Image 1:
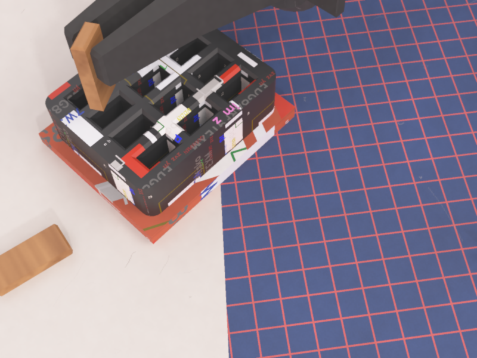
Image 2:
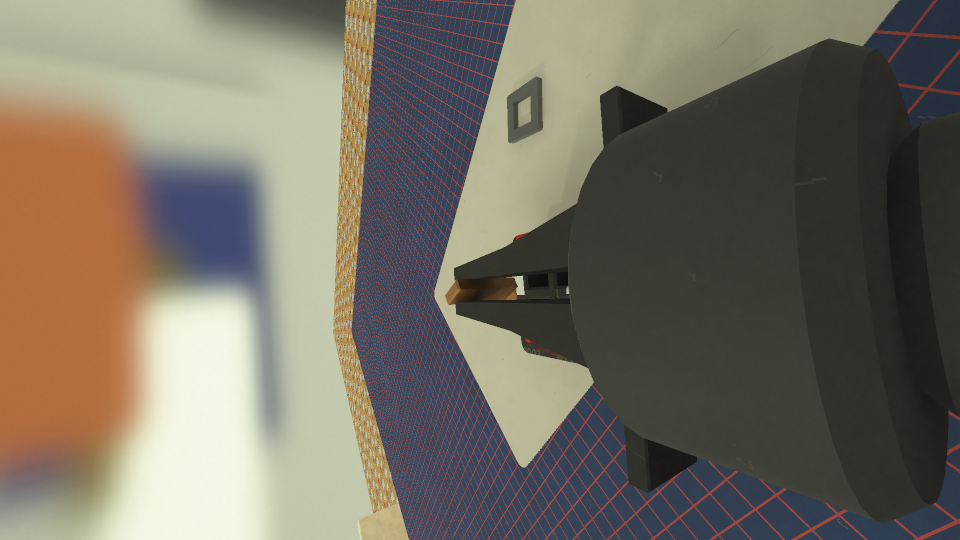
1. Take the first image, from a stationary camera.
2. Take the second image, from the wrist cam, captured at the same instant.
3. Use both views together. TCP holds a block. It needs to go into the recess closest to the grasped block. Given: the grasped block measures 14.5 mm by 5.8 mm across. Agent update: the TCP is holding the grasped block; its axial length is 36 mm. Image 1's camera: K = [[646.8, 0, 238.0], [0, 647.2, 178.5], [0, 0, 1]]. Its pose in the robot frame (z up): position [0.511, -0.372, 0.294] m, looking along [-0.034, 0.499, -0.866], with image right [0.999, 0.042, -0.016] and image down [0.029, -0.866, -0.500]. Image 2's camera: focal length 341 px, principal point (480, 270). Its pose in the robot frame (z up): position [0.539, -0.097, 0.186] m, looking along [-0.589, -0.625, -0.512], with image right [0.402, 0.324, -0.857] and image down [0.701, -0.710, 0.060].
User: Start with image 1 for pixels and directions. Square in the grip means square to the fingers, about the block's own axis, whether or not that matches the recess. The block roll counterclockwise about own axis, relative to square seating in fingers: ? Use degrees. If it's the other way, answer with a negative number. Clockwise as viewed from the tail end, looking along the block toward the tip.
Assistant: 29
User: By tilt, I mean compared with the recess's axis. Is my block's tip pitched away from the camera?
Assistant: No.
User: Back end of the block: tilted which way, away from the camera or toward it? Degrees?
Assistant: Away from the camera, 3°
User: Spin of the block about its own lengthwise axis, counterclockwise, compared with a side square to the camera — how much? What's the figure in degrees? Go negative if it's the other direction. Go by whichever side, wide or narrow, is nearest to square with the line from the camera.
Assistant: -33
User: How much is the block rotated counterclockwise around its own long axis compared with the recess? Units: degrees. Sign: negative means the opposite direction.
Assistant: 29
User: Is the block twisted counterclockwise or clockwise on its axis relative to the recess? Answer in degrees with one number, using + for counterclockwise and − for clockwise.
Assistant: 29
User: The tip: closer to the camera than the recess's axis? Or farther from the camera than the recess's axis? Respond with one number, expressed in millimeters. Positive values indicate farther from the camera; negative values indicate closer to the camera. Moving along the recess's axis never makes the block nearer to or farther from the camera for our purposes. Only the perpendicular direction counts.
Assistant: -5
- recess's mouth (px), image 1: (110, 109)
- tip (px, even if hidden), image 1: (103, 98)
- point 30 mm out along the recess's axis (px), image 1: (96, 65)
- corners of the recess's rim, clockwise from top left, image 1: (89, 116), (118, 92), (131, 103), (101, 127)
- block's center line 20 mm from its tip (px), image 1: (93, 64)
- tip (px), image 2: (510, 289)
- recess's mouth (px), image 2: (535, 279)
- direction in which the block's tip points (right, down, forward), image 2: [0.84, -0.01, 0.54]
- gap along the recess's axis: 15 mm
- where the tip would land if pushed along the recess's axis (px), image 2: (532, 286)
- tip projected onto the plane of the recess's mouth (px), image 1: (110, 119)
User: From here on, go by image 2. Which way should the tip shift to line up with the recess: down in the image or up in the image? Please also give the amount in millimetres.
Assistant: 4 mm up
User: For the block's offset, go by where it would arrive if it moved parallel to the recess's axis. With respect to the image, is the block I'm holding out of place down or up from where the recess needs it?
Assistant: down
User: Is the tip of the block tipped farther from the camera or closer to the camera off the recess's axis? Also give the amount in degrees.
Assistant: 2° farther
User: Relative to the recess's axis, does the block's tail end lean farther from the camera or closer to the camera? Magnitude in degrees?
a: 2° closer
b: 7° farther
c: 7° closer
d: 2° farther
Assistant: a
